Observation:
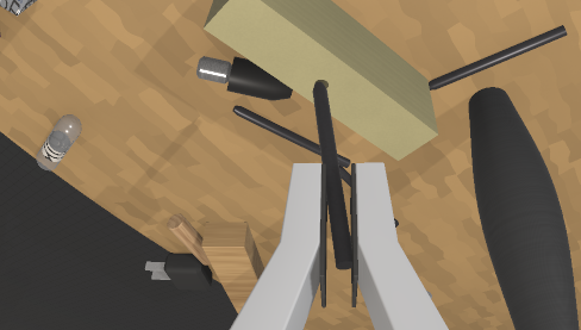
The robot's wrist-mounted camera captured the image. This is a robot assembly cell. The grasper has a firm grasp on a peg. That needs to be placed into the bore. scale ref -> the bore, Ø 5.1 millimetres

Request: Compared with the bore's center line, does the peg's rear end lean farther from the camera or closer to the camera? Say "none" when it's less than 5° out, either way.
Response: none

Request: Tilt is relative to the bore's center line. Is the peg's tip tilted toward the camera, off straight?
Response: Yes.

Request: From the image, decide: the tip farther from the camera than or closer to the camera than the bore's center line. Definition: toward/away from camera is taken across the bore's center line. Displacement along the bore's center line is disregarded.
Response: closer

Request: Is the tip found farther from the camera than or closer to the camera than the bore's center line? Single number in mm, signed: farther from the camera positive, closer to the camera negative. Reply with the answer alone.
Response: -8.7

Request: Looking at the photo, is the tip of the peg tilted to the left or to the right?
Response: To the left.

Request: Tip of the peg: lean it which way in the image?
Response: Right

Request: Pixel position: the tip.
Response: (319, 85)

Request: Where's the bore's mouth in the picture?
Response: (321, 85)

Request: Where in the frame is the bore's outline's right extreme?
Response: (328, 85)

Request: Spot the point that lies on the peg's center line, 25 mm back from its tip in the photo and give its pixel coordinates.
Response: (327, 143)

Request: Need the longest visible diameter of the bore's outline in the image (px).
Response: 14

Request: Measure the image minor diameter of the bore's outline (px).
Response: 11

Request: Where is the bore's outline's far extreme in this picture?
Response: (321, 90)

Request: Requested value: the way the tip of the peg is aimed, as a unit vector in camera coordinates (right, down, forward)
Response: [-0.11, -0.71, 0.69]

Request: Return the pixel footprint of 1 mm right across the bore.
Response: 2.8

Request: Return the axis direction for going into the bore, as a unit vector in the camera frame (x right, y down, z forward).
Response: [0.01, -0.68, 0.73]

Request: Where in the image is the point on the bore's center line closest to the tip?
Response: (320, 104)

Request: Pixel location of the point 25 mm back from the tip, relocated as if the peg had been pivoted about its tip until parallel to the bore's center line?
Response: (317, 141)

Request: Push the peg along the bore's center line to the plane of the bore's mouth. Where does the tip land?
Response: (319, 65)
